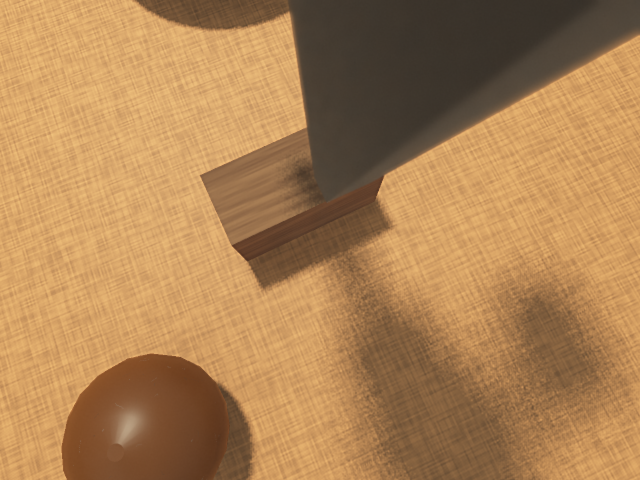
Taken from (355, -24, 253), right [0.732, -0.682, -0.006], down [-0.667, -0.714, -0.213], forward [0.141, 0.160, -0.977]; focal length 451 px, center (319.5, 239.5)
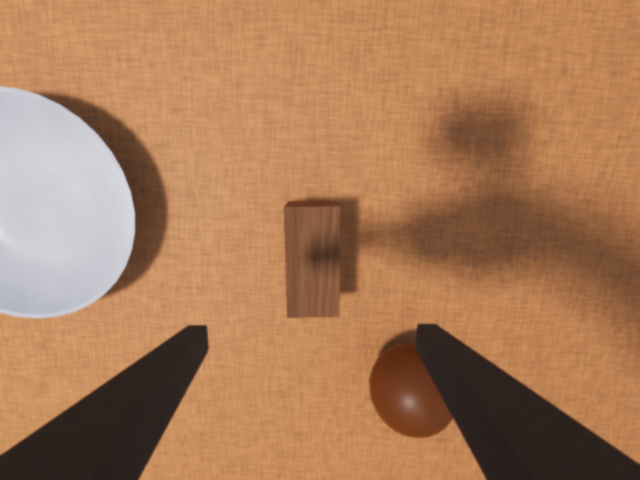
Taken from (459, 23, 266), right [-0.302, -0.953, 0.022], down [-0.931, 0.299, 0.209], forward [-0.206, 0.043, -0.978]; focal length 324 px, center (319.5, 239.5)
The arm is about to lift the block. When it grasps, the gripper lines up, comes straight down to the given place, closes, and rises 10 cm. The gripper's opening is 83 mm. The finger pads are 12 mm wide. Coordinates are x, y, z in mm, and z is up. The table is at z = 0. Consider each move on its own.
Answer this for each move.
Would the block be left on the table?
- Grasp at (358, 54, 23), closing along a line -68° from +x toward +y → Yes.
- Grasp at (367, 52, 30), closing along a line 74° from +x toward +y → No.
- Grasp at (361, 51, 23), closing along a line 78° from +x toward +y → No.
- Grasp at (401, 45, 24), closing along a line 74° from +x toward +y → No.
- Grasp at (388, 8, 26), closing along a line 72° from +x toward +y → Yes.
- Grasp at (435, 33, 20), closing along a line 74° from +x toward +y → No.
